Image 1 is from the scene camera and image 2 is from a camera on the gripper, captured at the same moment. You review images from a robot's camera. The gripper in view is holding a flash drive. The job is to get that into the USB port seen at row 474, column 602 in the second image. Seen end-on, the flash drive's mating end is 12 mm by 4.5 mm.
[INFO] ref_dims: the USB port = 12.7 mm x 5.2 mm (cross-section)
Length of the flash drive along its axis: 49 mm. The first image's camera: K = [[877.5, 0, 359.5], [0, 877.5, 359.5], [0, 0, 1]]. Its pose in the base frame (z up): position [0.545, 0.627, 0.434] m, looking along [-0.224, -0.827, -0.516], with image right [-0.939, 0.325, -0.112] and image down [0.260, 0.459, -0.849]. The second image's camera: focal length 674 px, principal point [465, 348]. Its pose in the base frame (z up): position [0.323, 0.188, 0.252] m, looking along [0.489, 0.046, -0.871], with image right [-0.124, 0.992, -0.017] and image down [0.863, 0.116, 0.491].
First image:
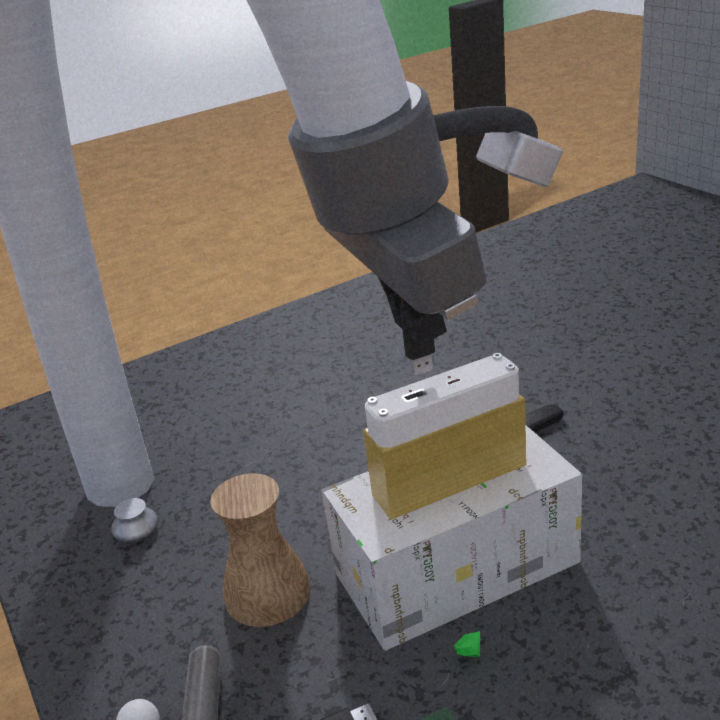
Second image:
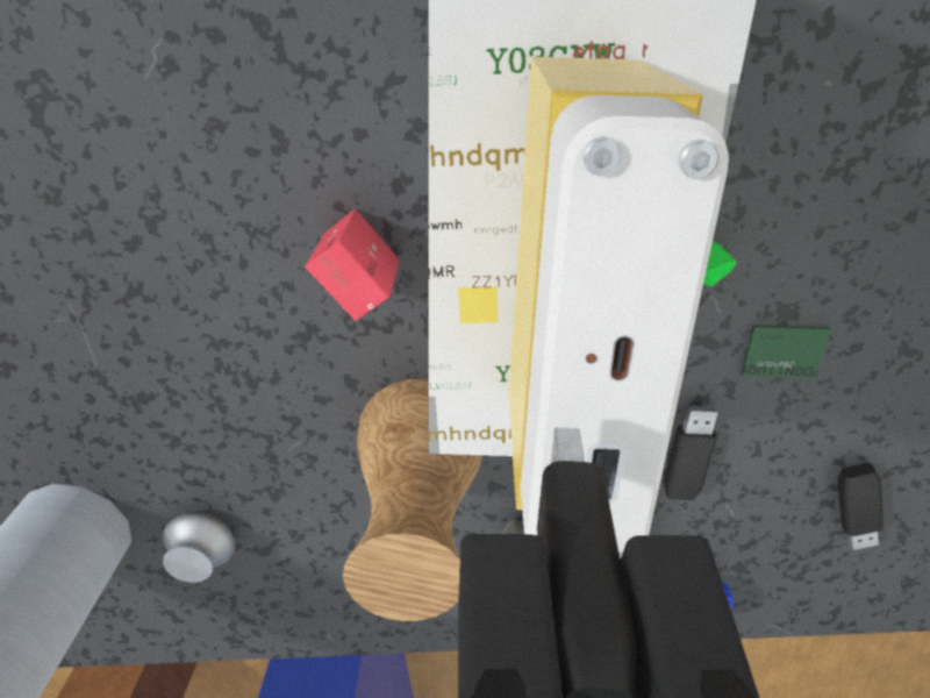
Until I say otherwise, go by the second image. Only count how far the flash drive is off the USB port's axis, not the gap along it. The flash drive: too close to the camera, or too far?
Too close

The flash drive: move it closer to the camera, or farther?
Farther

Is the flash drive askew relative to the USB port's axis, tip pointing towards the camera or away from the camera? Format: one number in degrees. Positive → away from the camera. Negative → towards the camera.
1
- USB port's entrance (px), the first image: [414, 395]
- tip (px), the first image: [422, 371]
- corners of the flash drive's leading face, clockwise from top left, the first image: [411, 372], [429, 366], [432, 369], [415, 376]
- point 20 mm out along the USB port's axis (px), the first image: [411, 366]
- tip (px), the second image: [563, 454]
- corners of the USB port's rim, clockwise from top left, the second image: [593, 448], [620, 448], [612, 499], [585, 498]
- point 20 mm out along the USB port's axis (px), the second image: [621, 551]
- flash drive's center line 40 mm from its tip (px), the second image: [586, 652]
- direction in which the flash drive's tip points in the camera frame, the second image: [0.06, -0.49, 0.87]
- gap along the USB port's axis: 7.8 mm
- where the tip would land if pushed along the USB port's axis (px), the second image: [559, 428]
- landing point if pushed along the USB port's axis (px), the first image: [423, 382]
